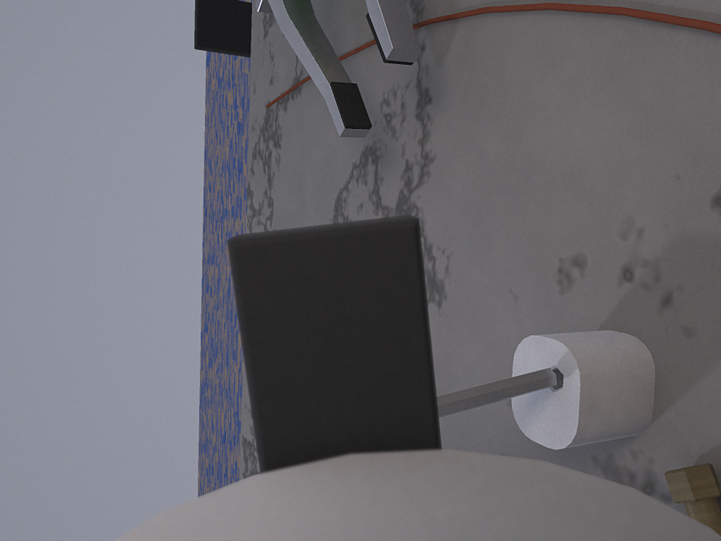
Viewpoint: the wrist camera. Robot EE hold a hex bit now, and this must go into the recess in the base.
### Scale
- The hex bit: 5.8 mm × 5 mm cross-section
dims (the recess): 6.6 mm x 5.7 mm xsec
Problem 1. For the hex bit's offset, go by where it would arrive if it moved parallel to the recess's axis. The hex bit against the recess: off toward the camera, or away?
toward the camera
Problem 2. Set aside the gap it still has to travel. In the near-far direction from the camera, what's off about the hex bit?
It's too near the camera.
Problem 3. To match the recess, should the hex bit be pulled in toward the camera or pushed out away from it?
Pushed out
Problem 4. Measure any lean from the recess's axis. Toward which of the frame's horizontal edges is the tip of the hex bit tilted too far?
Toward the top edge
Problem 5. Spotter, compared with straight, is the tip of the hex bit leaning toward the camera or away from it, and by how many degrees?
Toward the camera, 8°
